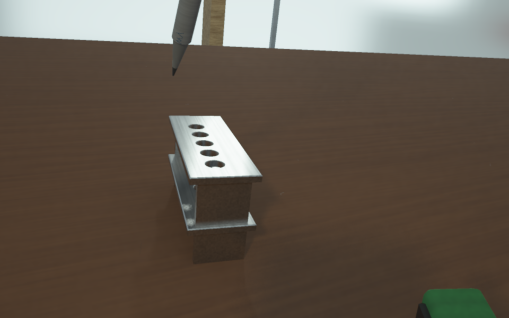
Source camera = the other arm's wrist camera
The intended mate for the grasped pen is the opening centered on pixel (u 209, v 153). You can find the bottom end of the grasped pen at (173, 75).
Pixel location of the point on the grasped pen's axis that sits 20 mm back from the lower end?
(182, 33)
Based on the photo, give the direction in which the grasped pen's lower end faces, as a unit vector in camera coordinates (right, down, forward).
[-0.32, 0.63, 0.70]
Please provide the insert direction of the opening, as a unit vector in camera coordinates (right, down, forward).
[-0.10, 0.92, 0.38]
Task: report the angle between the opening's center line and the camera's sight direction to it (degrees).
67.9
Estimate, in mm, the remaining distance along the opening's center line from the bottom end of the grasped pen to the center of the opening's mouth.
34.6 mm
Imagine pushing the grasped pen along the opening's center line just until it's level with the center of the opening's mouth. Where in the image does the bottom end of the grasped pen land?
(171, 153)
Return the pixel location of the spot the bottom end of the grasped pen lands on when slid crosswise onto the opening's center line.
(214, 77)
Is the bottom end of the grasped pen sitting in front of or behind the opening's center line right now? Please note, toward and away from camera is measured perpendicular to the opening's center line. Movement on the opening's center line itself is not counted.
in front
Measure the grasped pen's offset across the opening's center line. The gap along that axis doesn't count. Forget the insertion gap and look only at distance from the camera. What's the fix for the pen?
Move it away from the camera.
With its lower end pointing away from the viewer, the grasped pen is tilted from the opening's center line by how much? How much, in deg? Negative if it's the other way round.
+26.3
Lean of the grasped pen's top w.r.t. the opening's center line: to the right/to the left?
right
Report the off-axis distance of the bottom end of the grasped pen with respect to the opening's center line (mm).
17.1
